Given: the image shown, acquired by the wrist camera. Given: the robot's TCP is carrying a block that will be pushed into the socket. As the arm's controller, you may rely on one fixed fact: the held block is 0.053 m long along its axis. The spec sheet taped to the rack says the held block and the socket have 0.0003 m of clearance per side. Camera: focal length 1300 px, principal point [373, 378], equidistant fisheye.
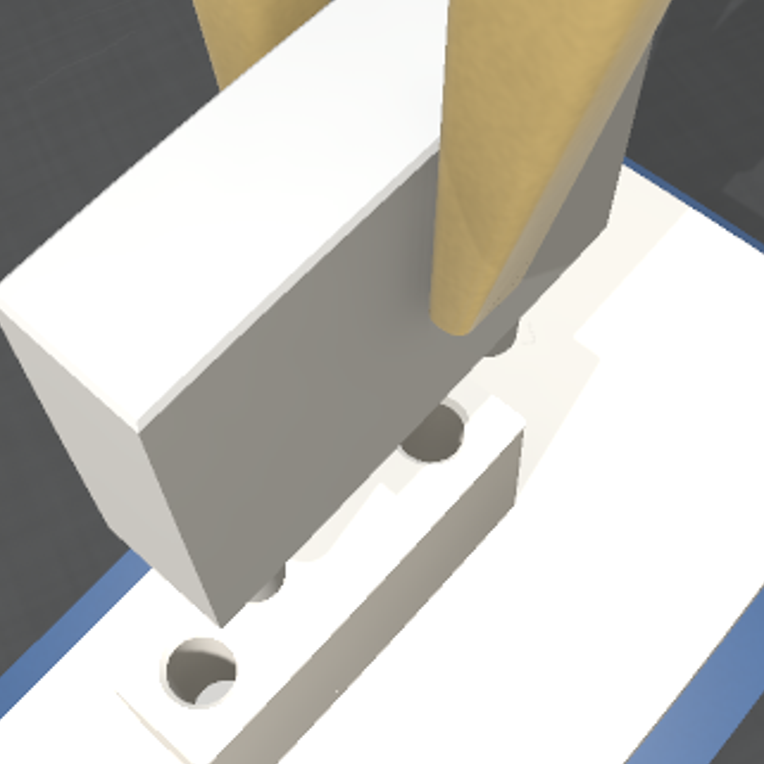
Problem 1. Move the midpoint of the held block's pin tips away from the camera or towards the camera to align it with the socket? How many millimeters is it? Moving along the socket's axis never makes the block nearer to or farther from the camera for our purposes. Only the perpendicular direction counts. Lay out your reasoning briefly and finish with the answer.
Bottom at [373, 447], socket at [319, 545]
Gap along the axis ≈ 6.8 mm
Pushed straight in, it lands at [376, 478]
Its miss has a component of 57.4 px away from the camera
Scale that way ≈ 9.24 px/mm
Offset = 57.4 / 9.24 = 6.2 mm
Answer: towards, 6.2 mm
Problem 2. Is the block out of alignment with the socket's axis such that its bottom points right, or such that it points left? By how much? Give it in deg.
left, 2°
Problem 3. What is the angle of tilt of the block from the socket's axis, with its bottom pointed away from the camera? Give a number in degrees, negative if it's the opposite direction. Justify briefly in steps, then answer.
If it were straight, the block would be seen about 27° from end-on
It's seen about 24° from end-on
Its back end leans 27 - 24 = 3° towards the camera, so its bottom points away from the camera
Answer: 3
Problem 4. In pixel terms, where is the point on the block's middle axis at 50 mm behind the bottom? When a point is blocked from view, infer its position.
[365, 116]
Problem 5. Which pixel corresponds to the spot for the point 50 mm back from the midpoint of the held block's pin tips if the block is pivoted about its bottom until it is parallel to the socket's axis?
[335, 90]
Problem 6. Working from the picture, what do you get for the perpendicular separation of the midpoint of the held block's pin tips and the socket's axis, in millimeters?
9.1 mm
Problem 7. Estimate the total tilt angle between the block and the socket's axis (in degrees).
3°
